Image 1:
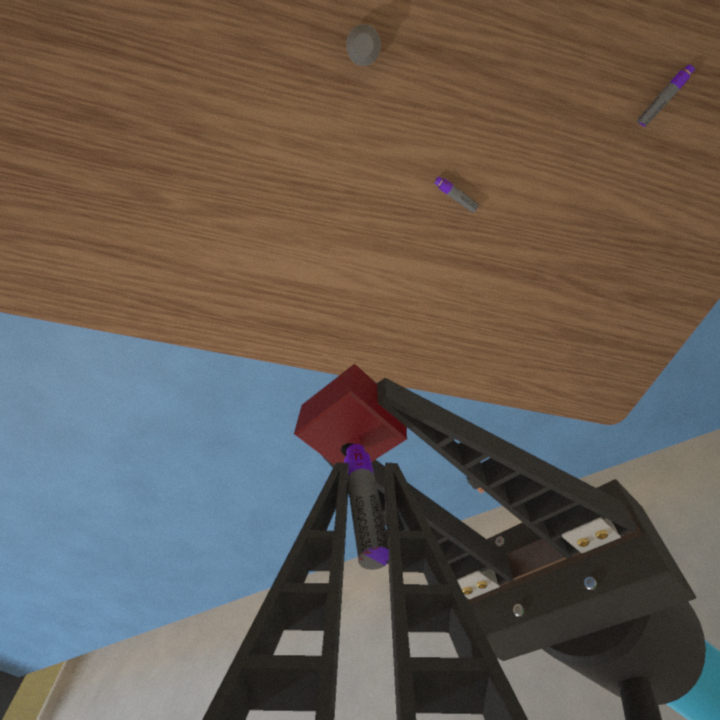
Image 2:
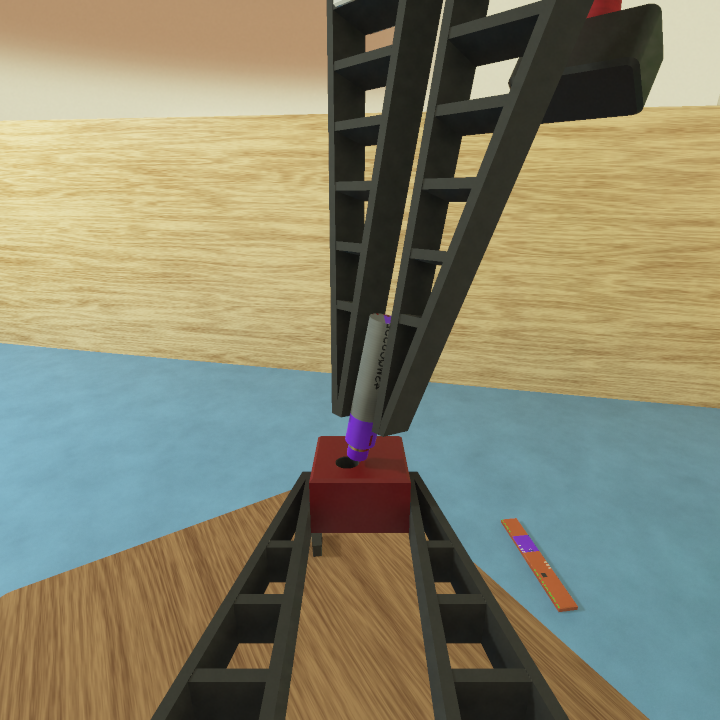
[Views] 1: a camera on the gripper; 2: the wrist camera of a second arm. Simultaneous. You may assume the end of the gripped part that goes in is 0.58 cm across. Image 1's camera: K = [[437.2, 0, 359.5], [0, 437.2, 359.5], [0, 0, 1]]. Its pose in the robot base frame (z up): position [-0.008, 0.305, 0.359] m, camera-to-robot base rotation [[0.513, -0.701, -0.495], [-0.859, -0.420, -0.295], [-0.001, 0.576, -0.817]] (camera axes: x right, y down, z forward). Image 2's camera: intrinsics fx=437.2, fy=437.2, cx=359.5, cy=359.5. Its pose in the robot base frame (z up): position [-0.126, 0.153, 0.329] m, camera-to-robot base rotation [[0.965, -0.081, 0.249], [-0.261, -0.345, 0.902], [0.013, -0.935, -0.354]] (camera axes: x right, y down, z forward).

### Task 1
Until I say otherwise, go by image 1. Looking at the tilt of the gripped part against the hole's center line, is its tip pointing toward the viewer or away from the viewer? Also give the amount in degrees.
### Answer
away, 5°

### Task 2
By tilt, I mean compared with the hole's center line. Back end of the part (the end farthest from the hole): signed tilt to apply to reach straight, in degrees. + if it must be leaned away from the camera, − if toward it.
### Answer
5°

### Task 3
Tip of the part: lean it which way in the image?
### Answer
Right

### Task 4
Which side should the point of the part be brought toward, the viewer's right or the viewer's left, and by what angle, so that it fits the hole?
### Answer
The viewer's right, 10°

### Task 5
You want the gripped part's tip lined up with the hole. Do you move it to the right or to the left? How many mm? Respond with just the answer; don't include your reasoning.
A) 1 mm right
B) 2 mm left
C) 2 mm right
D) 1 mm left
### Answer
B

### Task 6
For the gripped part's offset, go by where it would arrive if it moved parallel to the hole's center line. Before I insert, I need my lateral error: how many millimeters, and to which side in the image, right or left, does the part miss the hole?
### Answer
2 mm, right

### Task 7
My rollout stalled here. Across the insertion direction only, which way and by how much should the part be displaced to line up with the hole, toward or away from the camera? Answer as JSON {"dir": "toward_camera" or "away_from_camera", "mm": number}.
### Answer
{"dir": "away_from_camera", "mm": 2}
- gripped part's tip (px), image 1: (355, 450)
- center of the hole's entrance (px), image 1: (350, 450)
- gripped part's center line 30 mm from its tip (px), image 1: (369, 526)
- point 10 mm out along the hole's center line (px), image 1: (348, 473)
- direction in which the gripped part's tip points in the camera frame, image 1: [-0.13, -0.48, 0.87]
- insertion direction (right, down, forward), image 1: [0.06, -0.54, 0.84]
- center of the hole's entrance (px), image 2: (347, 462)
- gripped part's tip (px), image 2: (357, 455)
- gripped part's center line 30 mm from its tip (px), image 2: (378, 355)
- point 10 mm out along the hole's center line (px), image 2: (346, 429)
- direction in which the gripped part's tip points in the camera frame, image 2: [-0.18, 0.92, 0.36]
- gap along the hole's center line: 2 mm
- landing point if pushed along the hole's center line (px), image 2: (357, 461)
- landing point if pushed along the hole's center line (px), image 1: (356, 446)

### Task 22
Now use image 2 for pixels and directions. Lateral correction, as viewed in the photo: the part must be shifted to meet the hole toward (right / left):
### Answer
Left

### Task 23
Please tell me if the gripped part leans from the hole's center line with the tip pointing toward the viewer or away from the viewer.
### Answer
away
